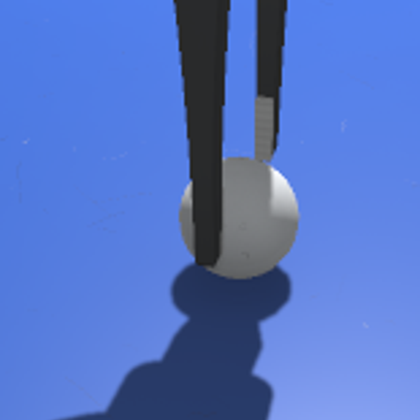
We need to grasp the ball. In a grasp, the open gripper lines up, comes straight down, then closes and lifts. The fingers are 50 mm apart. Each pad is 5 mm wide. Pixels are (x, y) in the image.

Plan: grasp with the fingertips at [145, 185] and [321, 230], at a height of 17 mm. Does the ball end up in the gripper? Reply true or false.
true
